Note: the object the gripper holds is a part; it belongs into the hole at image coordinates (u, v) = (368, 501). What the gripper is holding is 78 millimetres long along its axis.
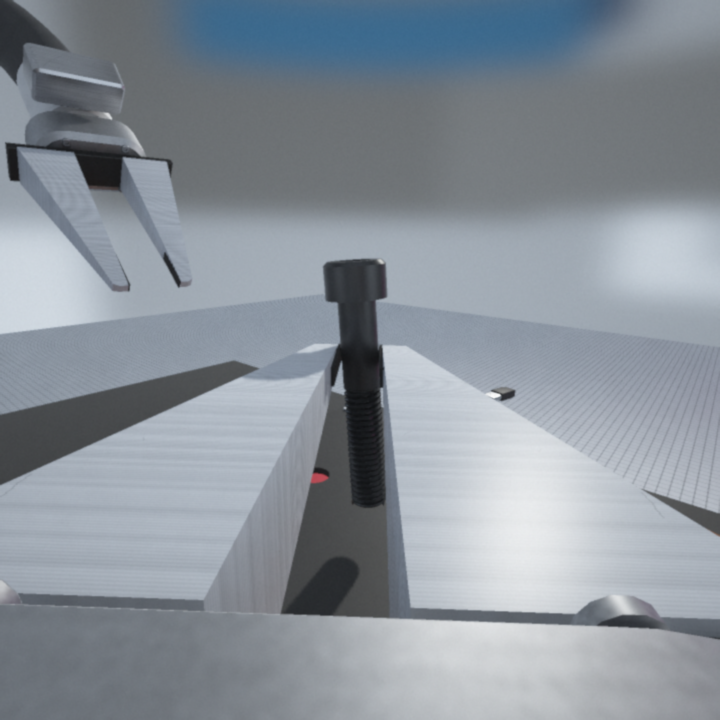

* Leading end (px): (369, 498)
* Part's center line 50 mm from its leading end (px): (360, 354)
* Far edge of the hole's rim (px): (368, 492)
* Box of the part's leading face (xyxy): [352, 489, 386, 508]
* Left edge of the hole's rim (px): (351, 501)
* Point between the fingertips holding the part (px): (360, 352)
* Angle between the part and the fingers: 90.3°
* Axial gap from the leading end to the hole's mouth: 12.1 mm
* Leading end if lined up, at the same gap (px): (368, 472)
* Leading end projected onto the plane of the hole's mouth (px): (368, 529)
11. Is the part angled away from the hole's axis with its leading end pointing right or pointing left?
Right
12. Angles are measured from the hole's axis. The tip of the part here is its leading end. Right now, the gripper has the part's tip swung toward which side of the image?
Right
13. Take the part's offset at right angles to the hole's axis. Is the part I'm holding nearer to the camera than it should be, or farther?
It's nearer than it should be.
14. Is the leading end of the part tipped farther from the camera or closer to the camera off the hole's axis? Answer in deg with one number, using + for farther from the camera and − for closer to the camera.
-0.3
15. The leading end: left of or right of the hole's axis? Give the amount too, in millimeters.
Right, 0.4 mm
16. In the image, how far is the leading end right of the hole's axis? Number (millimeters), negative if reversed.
+0.4
